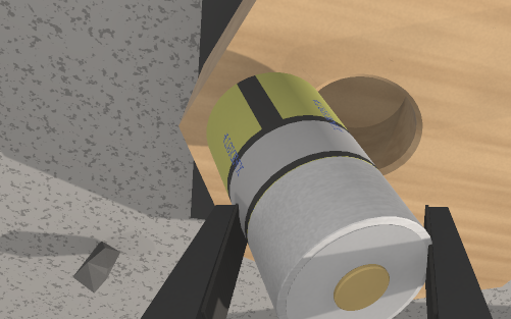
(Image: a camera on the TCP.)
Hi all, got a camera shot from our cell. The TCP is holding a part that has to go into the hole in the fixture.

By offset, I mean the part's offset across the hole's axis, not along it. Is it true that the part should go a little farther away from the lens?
Yes
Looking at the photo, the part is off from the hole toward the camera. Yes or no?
Yes
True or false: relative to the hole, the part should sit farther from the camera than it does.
True
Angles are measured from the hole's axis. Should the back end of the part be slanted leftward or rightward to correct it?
It should be slanted leftward.
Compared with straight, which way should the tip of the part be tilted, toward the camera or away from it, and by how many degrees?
Toward the camera, 3°
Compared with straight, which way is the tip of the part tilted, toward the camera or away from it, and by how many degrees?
Away from the camera, 3°
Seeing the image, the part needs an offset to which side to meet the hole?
The right
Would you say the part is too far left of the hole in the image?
Yes
